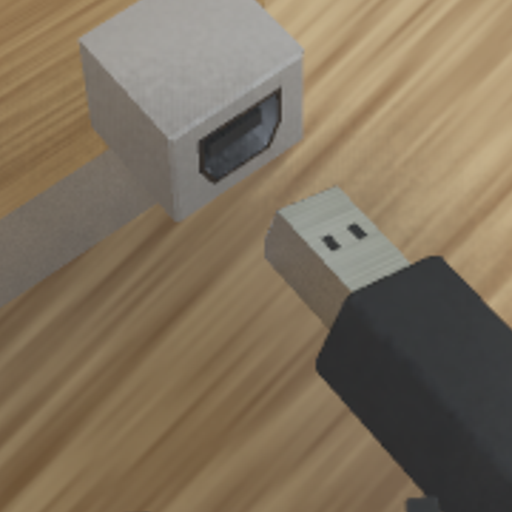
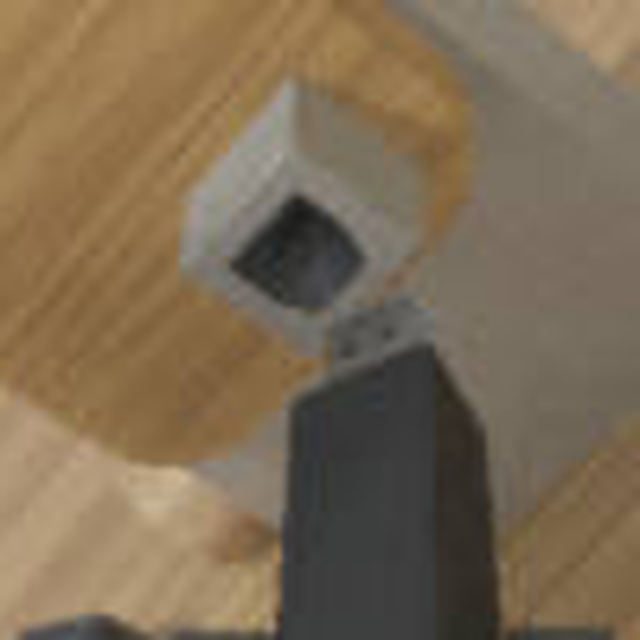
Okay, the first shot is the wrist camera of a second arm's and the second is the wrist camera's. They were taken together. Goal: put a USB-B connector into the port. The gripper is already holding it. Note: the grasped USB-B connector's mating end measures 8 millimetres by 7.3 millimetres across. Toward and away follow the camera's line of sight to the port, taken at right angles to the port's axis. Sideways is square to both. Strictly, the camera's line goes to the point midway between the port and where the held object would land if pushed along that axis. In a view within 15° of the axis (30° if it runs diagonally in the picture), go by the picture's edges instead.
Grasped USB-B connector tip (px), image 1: (294,222)
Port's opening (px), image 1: (240,140)
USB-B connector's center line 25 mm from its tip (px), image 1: (467,409)
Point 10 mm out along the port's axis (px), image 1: (307,211)
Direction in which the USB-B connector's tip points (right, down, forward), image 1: [-0.61, -0.63, 0.49]
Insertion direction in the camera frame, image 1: [-0.61, -0.63, 0.49]
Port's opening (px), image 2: (301,258)
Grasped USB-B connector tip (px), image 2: (388,339)
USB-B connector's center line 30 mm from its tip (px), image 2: (390,558)
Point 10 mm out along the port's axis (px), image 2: (297,318)
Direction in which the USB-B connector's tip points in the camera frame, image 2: [-0.01, -0.58, 0.81]
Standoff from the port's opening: 6.3 mm
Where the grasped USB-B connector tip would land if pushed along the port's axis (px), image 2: (388,301)
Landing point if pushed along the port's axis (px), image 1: (254,178)
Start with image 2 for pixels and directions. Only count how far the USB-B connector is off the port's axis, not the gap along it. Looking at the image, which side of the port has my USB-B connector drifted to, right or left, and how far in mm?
Right, 7.6 mm
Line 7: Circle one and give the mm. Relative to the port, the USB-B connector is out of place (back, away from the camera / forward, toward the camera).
Back, away from the camera, 4.0 mm
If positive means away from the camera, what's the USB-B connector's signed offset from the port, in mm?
+4.0 mm
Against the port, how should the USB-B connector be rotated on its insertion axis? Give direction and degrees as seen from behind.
Anticlockwise 22°
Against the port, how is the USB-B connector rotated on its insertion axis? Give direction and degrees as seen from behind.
Clockwise 22°
